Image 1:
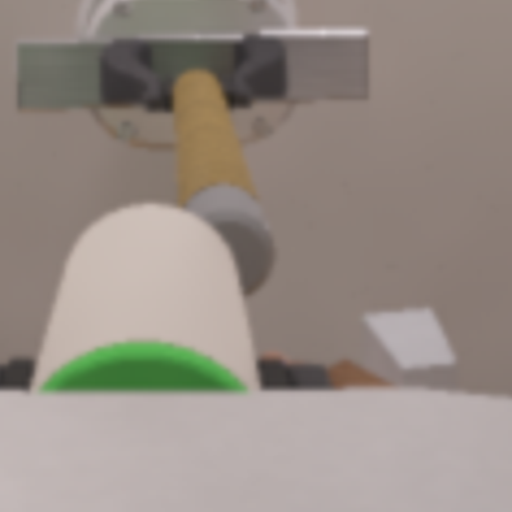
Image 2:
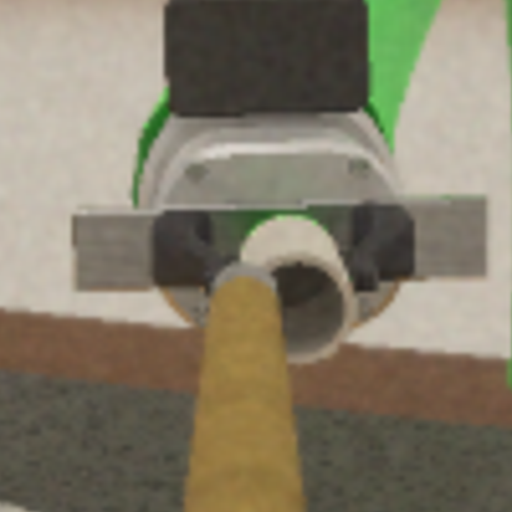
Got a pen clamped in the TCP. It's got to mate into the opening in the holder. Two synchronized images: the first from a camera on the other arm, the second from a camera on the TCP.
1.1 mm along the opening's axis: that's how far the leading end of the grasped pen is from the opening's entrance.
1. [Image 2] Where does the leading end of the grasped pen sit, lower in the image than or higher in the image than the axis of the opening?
higher
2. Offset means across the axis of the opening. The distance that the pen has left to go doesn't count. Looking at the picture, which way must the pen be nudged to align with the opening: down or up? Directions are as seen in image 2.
Down
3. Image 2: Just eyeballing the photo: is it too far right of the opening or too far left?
It's too far left.
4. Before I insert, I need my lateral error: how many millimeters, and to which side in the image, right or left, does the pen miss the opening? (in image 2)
8.3 mm, left
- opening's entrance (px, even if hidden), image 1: (150, 288)
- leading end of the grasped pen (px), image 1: (228, 258)
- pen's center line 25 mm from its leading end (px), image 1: (218, 206)
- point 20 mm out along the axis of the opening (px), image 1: (152, 241)
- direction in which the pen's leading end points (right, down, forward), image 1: [-0.01, 0.10, -0.99]
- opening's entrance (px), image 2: (297, 309)
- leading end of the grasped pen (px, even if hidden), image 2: (244, 293)
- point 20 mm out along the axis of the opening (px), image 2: (302, 335)
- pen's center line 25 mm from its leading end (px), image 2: (244, 325)
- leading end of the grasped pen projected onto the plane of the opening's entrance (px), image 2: (244, 292)
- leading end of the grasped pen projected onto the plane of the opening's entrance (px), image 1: (228, 261)
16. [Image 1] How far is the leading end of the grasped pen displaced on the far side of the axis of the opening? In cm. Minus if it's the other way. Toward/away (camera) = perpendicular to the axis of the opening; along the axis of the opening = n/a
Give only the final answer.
-0.24
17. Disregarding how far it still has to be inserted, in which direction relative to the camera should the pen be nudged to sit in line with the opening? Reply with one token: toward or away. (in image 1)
away
